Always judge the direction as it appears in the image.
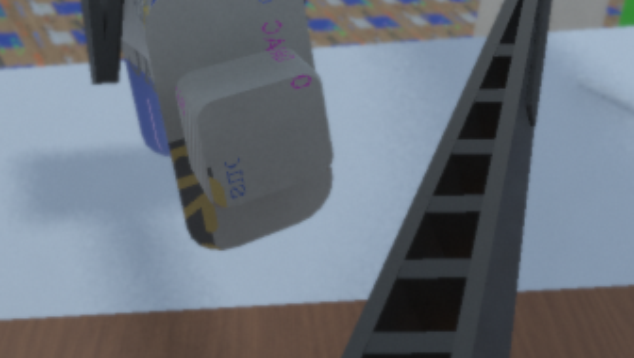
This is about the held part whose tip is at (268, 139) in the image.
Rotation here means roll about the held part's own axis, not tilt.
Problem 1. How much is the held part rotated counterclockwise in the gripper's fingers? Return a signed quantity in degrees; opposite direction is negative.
+16
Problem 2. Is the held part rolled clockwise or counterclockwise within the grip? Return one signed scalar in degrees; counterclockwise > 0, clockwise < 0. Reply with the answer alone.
+16
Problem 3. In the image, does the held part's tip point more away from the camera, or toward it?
toward
